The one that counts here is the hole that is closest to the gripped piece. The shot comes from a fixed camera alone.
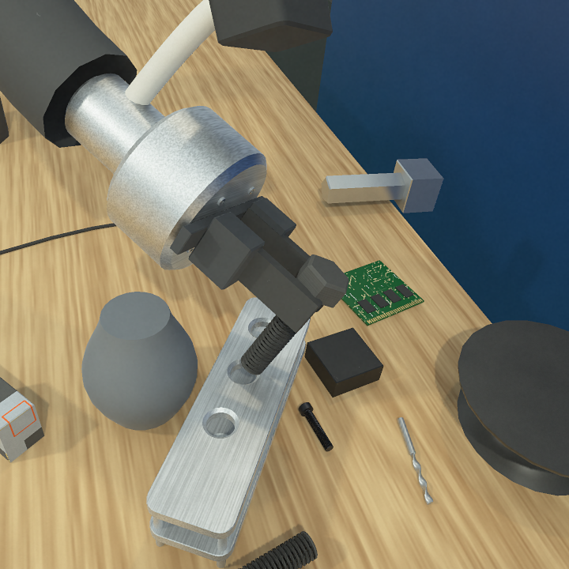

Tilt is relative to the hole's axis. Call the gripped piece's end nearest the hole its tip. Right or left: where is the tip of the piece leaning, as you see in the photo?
left

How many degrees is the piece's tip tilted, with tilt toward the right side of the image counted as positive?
-27°

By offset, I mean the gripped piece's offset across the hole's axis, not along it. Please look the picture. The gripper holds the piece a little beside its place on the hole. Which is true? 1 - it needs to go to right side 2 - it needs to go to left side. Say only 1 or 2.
2

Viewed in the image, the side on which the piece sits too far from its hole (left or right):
Right

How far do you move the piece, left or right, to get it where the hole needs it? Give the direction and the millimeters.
4 mm left

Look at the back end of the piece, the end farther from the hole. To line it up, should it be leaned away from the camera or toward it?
Toward it

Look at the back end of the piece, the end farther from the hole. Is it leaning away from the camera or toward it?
Away
